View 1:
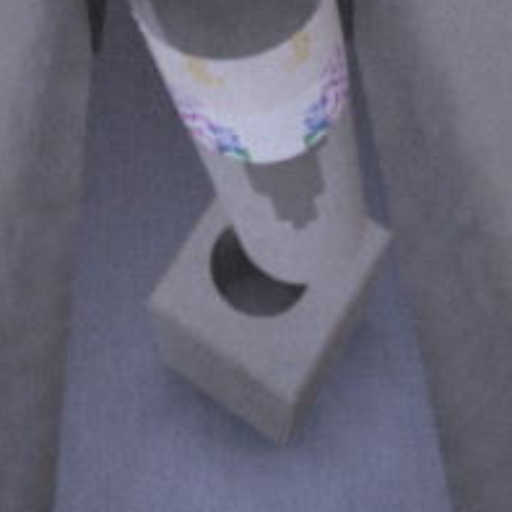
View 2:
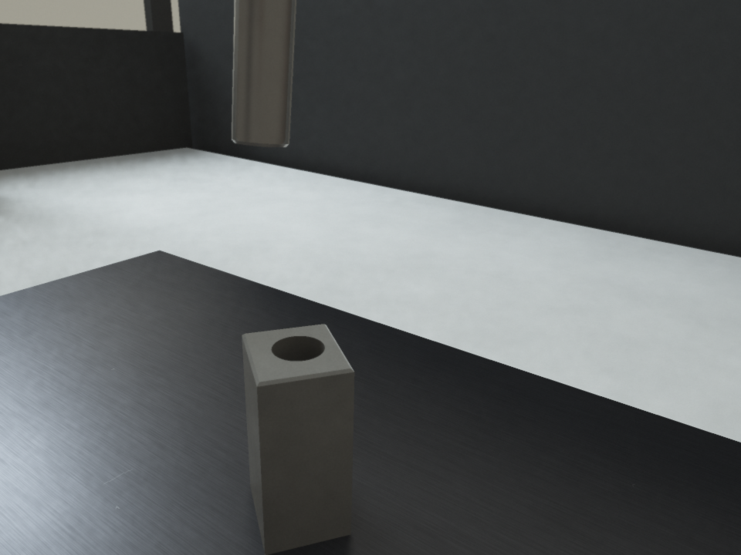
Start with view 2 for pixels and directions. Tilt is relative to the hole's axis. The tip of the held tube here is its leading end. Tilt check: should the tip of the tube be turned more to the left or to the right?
right
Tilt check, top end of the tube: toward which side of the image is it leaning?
Right
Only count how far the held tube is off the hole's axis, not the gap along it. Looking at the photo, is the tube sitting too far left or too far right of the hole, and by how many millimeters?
Too far left, 10 mm
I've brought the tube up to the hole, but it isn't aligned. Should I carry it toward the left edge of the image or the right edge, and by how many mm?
The right edge, 10 mm
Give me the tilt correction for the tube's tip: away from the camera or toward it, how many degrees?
Away from the camera, 4.1°
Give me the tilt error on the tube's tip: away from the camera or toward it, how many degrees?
Toward the camera, 4.1°
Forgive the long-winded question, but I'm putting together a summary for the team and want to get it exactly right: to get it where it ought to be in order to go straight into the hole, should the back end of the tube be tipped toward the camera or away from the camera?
Toward
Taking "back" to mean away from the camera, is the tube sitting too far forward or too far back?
too far back
